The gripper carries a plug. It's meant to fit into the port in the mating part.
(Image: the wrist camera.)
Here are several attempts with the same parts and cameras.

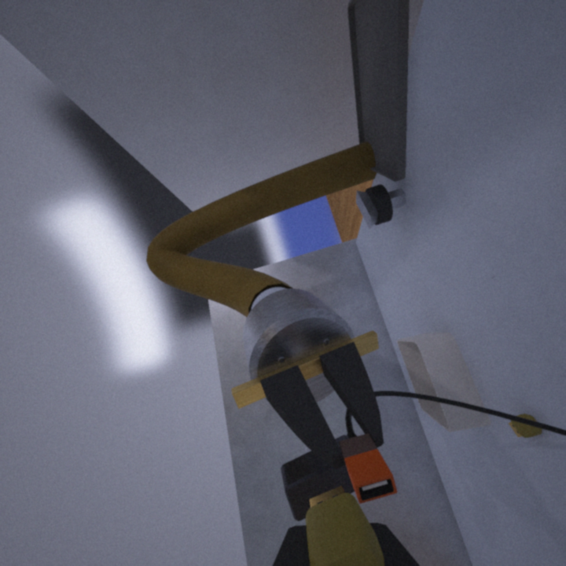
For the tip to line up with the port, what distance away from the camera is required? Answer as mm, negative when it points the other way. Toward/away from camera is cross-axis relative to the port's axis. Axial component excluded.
9.5
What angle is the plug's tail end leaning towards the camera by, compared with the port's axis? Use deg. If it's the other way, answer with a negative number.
24.0
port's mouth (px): (376, 489)
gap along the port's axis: 7.2 mm

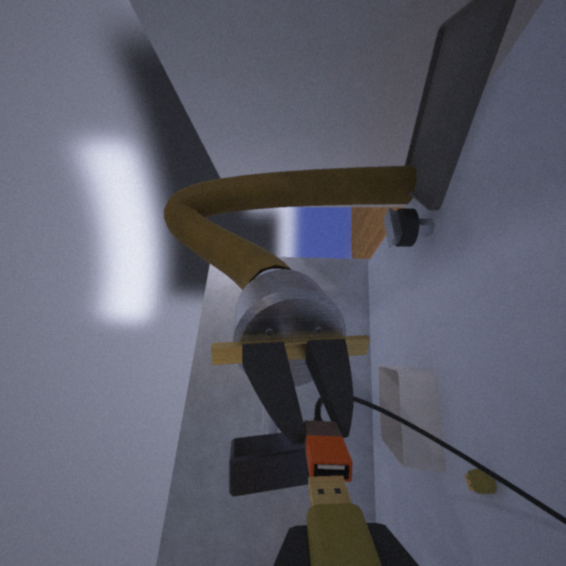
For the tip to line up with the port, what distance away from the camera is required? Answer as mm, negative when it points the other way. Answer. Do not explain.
-0.3
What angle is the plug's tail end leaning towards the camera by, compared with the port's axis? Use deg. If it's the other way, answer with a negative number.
0.0
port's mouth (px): (331, 471)
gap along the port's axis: 3.1 mm

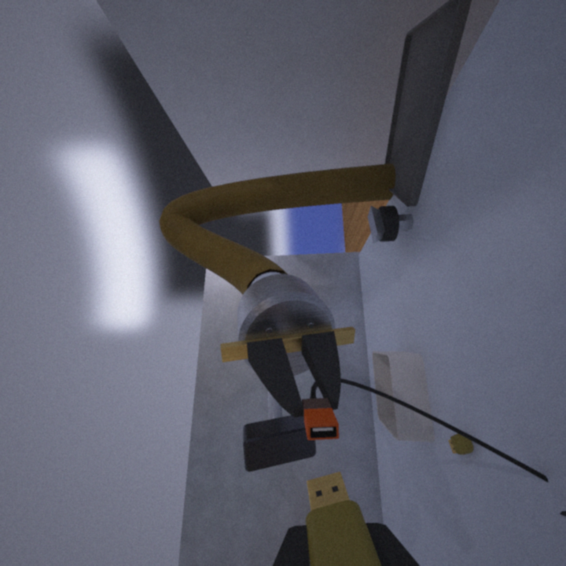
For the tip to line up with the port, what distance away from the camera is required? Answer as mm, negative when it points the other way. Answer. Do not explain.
5.0
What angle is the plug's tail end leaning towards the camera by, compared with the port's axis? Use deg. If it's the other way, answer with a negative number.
0.0
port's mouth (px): (323, 432)
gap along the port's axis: 29.5 mm

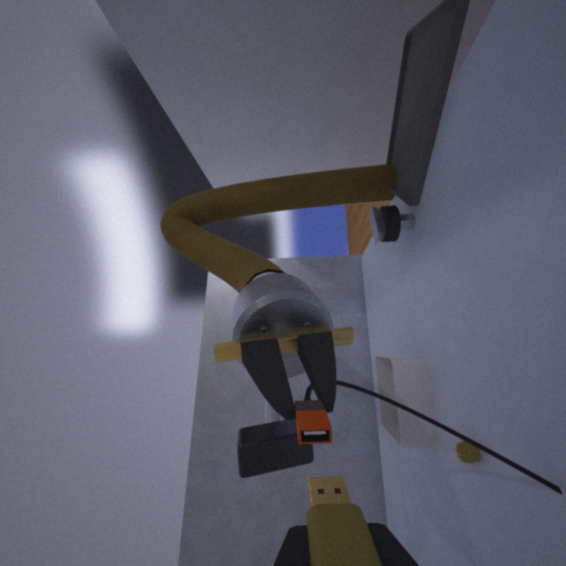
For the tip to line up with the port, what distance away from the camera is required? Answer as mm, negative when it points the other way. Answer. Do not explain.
0.0
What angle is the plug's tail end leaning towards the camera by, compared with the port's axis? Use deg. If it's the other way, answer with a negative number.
0.0
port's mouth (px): (315, 436)
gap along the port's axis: 23.1 mm

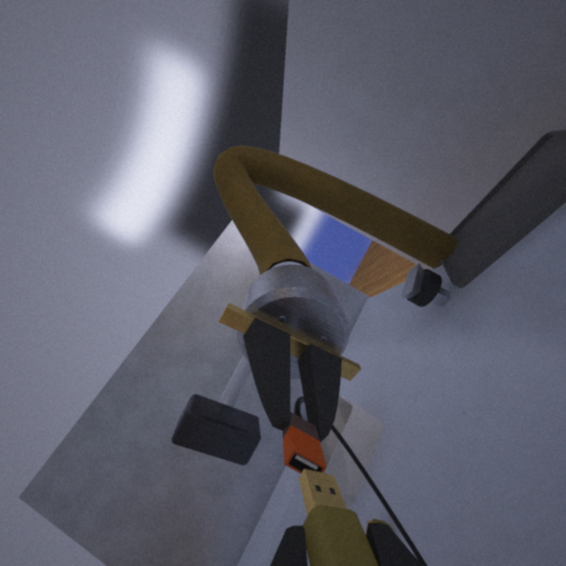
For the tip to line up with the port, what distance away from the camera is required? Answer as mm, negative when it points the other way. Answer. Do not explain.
4.0
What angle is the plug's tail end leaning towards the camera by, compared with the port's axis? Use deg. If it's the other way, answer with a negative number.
-10.6
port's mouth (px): (305, 466)
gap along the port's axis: 9.4 mm

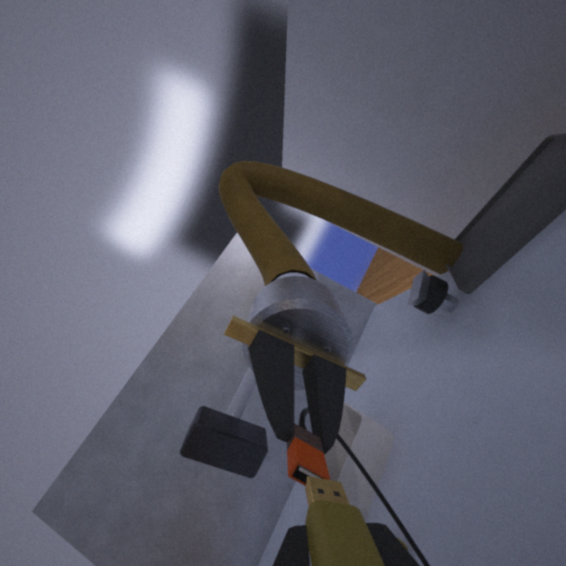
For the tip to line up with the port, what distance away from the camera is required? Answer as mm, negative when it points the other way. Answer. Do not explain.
5.4
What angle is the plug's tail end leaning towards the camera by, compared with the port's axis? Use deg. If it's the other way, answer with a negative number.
4.1
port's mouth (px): (309, 478)
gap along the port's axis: 9.9 mm

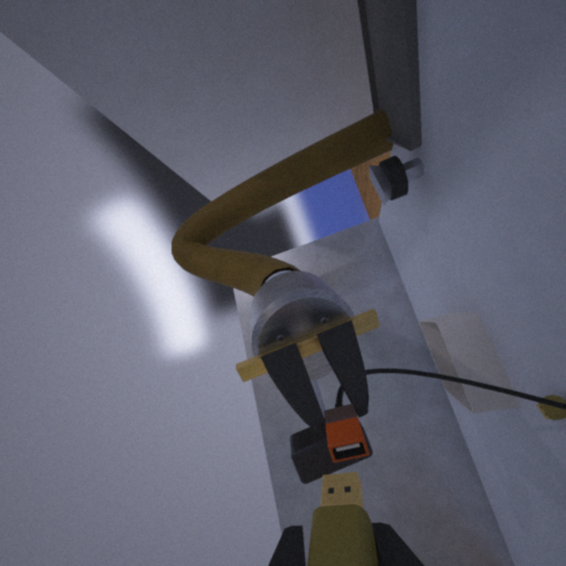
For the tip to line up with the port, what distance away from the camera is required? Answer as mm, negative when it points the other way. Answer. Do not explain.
3.1
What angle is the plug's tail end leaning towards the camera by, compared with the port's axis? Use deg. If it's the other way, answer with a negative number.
-2.5
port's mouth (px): (348, 451)
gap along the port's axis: 14.7 mm

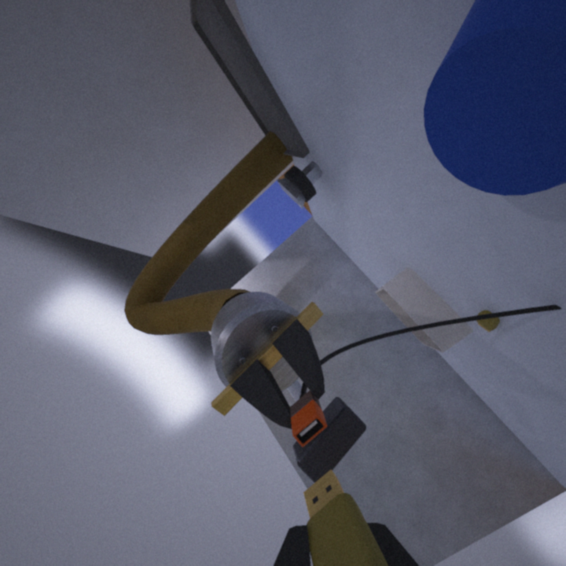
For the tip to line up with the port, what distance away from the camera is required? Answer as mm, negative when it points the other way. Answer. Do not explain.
-1.7
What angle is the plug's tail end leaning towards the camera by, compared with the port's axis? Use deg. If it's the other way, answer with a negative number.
3.9
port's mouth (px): (309, 431)
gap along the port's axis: 25.5 mm
